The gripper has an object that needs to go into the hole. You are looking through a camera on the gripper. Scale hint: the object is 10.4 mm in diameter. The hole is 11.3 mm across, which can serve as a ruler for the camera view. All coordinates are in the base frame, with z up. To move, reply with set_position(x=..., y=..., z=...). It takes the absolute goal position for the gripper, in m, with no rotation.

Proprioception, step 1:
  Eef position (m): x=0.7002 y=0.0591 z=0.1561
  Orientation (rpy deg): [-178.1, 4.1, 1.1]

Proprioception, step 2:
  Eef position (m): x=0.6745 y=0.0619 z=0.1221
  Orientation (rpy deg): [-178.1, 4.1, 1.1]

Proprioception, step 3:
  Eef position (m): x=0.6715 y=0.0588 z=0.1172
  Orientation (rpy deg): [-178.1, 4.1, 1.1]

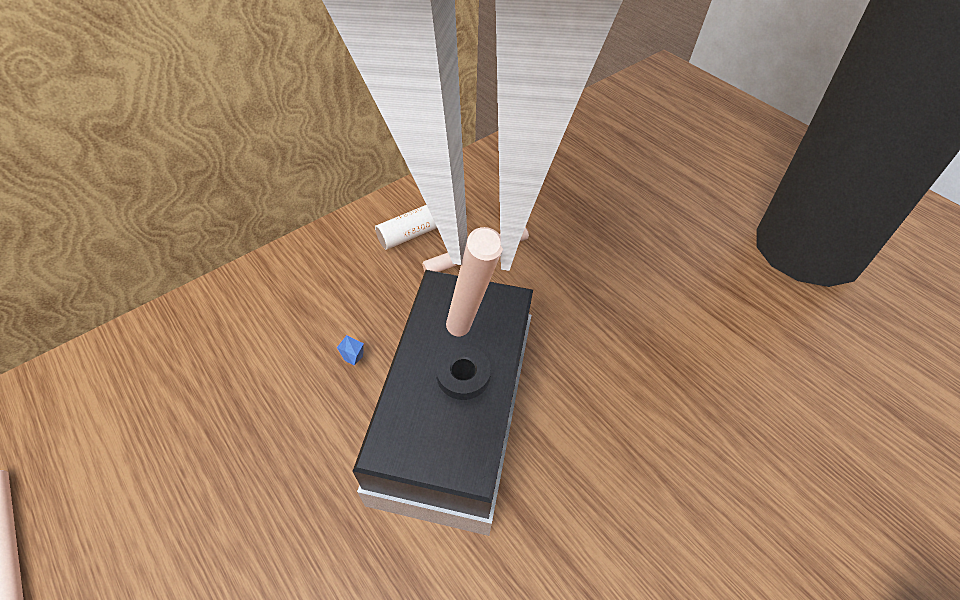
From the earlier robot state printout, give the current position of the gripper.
x=0.6715 y=0.0588 z=0.1172
